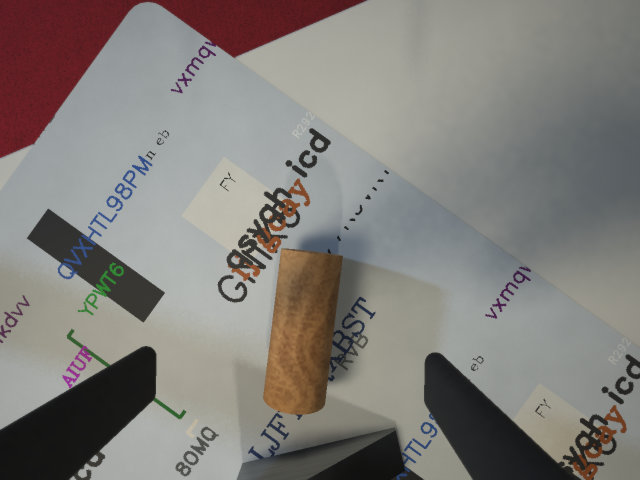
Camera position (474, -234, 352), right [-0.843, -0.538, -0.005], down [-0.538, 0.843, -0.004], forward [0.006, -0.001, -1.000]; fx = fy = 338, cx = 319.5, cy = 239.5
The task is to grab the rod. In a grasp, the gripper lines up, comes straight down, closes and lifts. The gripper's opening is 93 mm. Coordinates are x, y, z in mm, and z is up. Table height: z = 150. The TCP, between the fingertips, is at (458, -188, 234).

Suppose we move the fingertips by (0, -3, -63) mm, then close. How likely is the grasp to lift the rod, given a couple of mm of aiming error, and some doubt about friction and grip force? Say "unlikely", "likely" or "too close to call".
too close to call

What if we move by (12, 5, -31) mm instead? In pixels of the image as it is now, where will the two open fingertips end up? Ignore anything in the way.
(161, 341) and (372, 345)

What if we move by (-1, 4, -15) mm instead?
(172, 370) and (408, 375)

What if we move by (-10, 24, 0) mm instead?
(143, 449) and (410, 455)

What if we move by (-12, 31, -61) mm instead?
(200, 391) and (377, 394)

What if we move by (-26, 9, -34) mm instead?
(231, 392) and (438, 397)

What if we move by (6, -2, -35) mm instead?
(185, 334) and (392, 338)

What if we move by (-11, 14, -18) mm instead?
(182, 401) and (414, 406)

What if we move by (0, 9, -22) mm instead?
(170, 371) and (396, 376)
